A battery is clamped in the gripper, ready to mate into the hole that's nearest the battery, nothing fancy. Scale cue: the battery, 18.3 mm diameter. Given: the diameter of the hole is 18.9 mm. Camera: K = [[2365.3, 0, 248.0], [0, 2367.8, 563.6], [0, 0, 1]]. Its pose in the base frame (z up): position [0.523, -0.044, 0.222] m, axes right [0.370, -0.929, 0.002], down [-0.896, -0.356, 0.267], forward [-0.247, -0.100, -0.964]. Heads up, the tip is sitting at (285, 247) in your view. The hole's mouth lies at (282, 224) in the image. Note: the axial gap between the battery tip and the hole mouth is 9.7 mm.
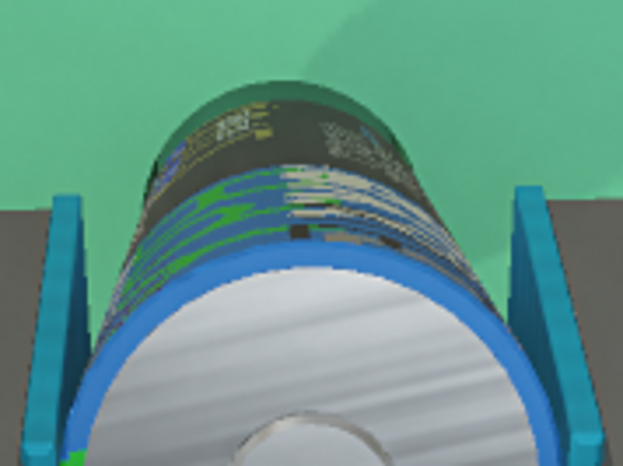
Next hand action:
It's lined up and straight, so guide it straight in.
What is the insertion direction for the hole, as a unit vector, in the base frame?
[0.00, 0.00, -1.00]
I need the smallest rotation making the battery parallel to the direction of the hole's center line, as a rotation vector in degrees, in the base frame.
[0, 0, 0]
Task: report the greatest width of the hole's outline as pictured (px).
285 px
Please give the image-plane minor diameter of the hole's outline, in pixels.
281 px
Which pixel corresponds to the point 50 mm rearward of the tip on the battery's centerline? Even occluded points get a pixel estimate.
(302, 411)
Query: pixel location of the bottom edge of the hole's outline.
(282, 364)
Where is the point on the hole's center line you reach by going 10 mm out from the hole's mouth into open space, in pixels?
(285, 245)
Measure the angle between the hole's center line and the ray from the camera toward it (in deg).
7.4°
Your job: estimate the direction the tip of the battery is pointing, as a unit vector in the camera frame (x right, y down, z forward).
[0.00, -0.27, 0.96]
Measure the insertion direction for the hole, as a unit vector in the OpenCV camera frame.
[0.00, -0.27, 0.96]
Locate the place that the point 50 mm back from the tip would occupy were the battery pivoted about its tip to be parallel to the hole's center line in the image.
(304, 411)
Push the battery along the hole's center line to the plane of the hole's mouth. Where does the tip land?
(282, 227)
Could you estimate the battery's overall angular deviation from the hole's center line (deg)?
0.1°
